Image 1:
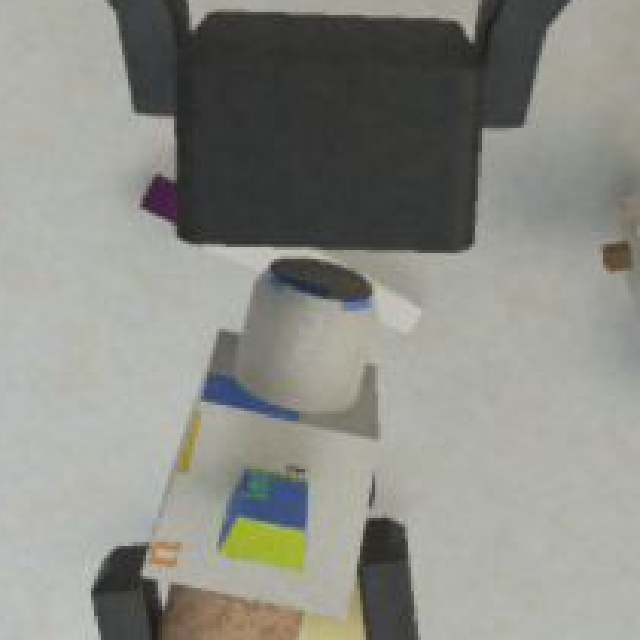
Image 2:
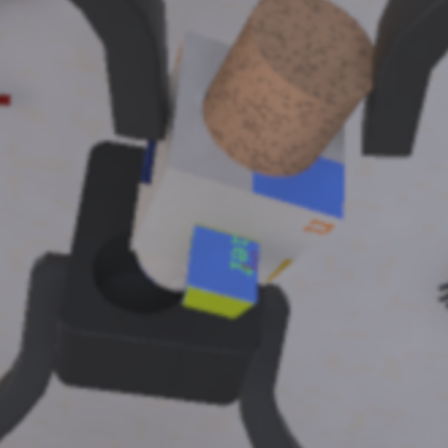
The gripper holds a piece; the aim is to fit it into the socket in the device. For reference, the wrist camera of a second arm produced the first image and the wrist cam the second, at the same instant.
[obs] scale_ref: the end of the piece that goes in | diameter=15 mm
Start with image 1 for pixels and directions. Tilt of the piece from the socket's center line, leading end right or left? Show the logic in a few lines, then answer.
Leading end at [322, 278]
30 mm back along its center line: [262, 503]
If it were straight, that would be at [314, 511]
The difference has a component of 52.7 px left
At about 8.24 px/mm, that's 52.7 / 8.24 = 6.4 mm
Its tail end leans asin(6.4 / 30) = 12° that way, so its leading end points right
=> Right
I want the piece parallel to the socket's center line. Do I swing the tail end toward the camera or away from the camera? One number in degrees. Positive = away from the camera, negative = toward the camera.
-1
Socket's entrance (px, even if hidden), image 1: [363, 216]
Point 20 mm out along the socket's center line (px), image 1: [357, 378]
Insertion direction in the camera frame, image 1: [0.04, -0.96, -0.27]
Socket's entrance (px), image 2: [142, 271]
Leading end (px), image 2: [175, 256]
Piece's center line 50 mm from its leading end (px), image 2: [310, 52]
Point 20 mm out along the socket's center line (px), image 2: [155, 200]
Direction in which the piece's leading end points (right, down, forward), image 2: [-0.43, 0.51, 0.75]
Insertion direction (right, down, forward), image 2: [-0.23, 0.54, 0.81]
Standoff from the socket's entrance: 7.3 mm
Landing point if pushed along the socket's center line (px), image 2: [169, 280]
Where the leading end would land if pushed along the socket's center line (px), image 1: [323, 217]
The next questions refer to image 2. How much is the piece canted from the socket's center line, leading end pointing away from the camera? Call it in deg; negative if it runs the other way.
-2
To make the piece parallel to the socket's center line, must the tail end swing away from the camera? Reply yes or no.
No
